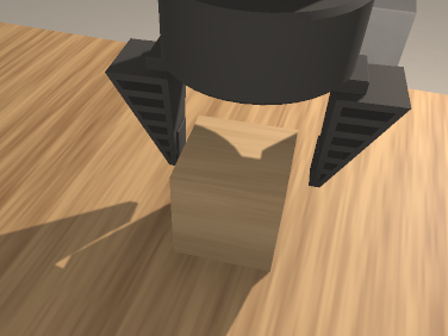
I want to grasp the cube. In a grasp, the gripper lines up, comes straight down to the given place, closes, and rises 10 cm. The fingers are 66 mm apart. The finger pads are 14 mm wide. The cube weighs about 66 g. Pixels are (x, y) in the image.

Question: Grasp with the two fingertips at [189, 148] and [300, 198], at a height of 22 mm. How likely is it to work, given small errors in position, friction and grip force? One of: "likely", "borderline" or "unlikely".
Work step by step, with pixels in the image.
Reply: Way in: clear.
The fingers overlap it by 26 mm from their tips.
Width at the pads: 52 mm
Once gripped, the pads press on it about 10° from head-on.
Weight: about 66 g
Center of mass: [234, 192], 18 mm horizontally from the middle of where it's gripped
The pads can hold that.
Answer: likely
